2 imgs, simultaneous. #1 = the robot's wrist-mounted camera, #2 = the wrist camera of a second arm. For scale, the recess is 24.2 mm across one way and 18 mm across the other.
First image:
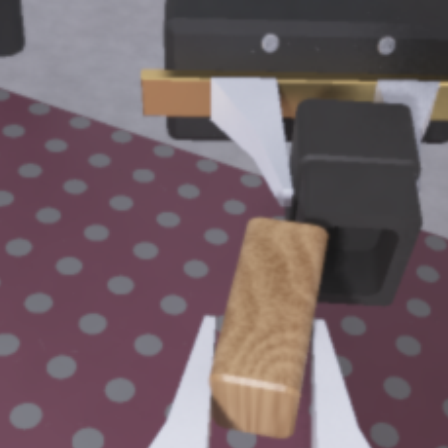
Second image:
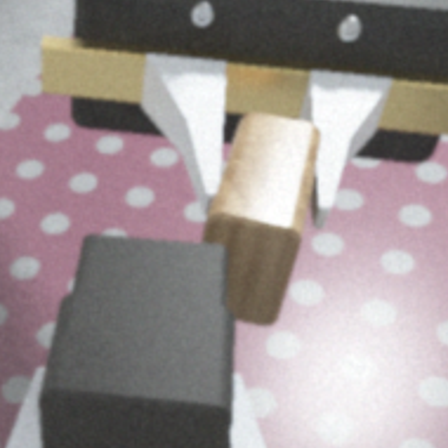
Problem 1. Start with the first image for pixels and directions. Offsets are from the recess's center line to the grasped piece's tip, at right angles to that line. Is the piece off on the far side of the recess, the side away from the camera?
No

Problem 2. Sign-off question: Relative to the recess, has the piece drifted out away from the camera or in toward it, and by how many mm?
In toward the camera, 9 mm
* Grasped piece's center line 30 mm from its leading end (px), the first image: (261, 367)
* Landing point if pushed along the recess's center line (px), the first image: (285, 241)
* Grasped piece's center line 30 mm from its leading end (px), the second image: (265, 190)
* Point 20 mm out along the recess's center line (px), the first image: (357, 332)

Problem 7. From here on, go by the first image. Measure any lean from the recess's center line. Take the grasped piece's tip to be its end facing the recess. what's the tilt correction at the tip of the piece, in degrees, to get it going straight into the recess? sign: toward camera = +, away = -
-2°
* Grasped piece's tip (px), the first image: (285, 253)
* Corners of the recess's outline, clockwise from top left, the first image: (321, 225), (402, 229), (378, 296), (307, 292)
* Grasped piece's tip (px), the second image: (242, 275)
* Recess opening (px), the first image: (352, 263)
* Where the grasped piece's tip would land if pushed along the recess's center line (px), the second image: (241, 288)

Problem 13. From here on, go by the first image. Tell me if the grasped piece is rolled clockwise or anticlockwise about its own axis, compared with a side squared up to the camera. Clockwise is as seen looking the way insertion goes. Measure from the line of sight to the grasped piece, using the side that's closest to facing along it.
Anticlockwise
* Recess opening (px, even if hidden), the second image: (149, 305)
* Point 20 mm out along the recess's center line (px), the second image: (158, 239)

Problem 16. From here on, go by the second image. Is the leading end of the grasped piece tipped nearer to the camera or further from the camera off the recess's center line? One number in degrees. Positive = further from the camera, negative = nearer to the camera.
-4

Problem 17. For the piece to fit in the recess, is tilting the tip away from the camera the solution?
Yes

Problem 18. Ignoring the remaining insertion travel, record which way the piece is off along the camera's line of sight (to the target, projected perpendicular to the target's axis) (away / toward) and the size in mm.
Toward, 6 mm

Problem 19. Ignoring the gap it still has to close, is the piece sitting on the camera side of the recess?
Yes
